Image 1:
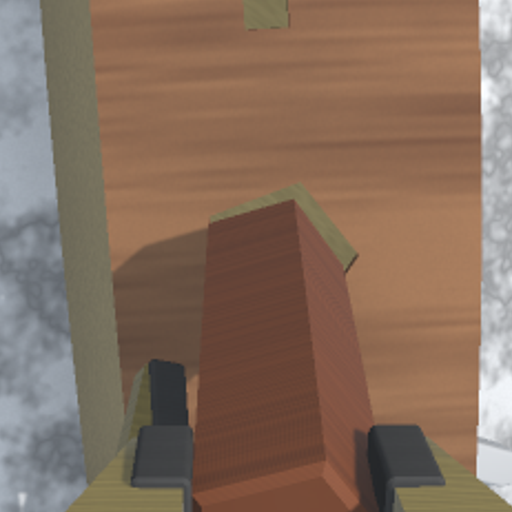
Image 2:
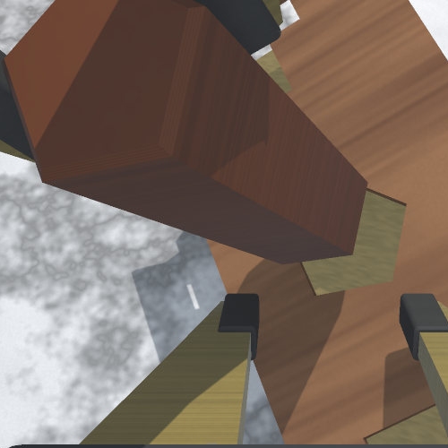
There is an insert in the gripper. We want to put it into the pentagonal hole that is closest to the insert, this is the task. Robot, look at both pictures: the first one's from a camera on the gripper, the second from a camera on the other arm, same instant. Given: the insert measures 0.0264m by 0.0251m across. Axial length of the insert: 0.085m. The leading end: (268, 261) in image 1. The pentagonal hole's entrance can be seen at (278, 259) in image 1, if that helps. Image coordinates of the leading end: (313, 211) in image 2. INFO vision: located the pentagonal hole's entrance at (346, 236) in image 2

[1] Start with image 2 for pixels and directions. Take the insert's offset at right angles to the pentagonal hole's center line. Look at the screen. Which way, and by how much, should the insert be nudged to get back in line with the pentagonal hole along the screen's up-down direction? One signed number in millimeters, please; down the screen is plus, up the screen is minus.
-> +1.8 mm

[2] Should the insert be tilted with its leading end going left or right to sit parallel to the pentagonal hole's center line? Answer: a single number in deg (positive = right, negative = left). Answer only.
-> 2

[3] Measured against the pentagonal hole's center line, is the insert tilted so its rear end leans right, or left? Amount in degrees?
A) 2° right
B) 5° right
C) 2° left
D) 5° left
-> A

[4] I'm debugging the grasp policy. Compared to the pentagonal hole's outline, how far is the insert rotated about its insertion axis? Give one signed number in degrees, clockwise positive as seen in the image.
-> 3°

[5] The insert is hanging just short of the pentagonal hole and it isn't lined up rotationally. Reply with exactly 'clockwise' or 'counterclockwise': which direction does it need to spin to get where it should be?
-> counterclockwise

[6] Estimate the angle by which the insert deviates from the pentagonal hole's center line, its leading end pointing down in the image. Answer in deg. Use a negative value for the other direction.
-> -10

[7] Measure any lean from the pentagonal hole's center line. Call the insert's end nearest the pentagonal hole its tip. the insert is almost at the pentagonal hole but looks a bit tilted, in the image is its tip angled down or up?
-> its tip is angled up.

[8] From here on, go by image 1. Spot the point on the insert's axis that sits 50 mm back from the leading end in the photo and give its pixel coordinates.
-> (276, 403)

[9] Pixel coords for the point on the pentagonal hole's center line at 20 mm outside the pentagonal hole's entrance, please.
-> (284, 285)

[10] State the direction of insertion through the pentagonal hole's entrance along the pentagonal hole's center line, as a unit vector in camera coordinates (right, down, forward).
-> [0.00, -0.35, 0.94]

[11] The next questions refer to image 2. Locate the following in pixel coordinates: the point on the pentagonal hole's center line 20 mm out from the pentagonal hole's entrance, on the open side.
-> (320, 207)

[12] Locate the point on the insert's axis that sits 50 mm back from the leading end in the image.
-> (223, 152)

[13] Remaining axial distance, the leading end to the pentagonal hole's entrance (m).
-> 0.0138 m

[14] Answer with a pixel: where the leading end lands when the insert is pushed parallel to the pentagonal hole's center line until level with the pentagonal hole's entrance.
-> (332, 231)

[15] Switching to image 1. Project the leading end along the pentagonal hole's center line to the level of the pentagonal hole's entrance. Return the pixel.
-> (265, 245)

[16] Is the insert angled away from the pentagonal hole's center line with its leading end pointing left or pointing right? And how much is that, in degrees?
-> right, 1°

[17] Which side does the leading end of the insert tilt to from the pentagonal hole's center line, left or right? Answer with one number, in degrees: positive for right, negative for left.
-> 1
